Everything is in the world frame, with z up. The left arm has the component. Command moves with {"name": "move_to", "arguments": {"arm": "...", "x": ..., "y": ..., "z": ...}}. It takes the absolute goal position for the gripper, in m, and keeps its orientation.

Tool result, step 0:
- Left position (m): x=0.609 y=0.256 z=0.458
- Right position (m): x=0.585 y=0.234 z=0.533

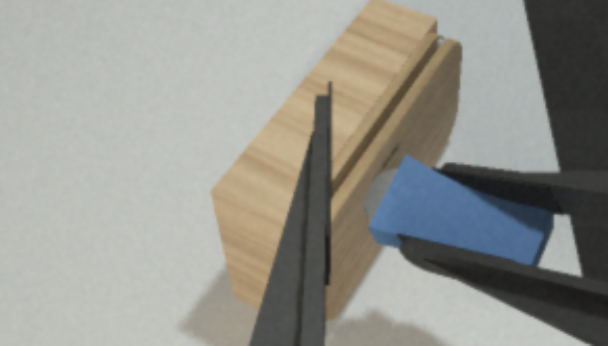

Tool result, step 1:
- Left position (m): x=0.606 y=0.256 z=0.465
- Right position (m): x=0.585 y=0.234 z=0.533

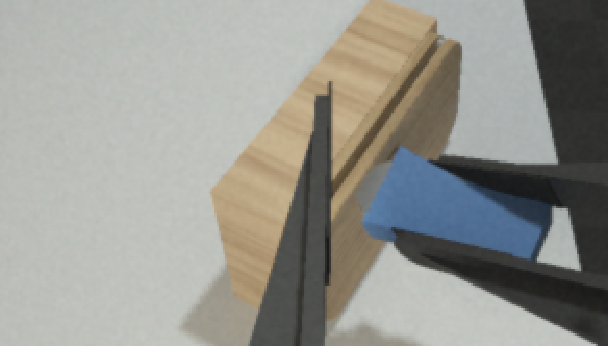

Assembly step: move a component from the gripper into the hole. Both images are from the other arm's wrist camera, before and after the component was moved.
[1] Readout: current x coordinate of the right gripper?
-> 0.585
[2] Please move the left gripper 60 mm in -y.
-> {"name": "move_to", "arguments": {"arm": "left", "x": 0.606, "y": 0.196, "z": 0.465}}
